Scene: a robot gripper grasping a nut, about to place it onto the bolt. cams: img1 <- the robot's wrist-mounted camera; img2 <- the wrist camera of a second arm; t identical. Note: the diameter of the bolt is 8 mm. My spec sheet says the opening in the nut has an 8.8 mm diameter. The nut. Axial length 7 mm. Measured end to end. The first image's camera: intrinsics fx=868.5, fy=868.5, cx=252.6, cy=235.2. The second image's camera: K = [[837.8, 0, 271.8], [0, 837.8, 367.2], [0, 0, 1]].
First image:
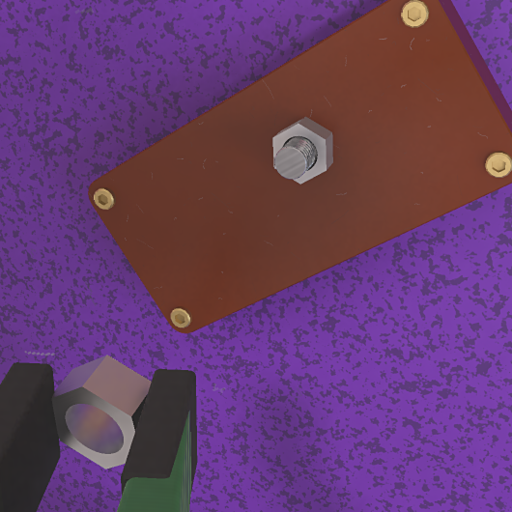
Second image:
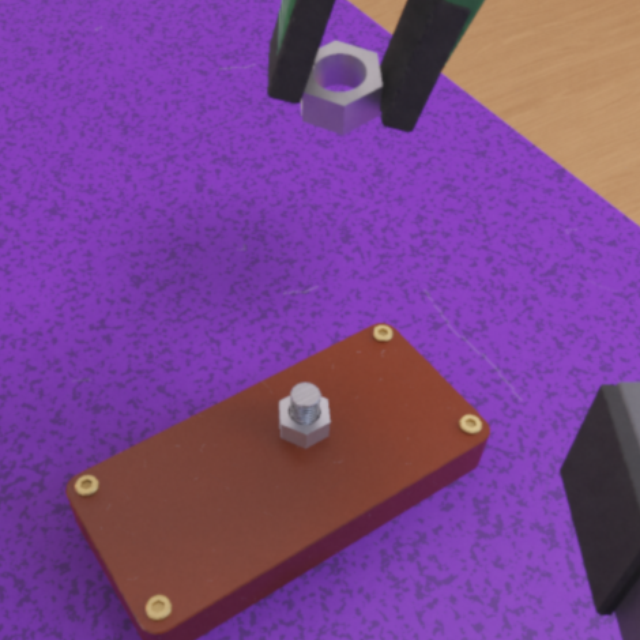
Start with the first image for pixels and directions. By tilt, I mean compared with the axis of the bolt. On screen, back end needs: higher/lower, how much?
Higher, 11°

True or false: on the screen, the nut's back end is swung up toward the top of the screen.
False

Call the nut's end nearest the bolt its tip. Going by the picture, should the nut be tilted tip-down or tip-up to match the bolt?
tip-down

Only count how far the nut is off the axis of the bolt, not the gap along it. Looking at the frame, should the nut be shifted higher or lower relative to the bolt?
Higher

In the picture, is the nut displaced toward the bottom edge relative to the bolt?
Yes

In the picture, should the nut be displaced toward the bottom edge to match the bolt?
No

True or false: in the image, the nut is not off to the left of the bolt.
True
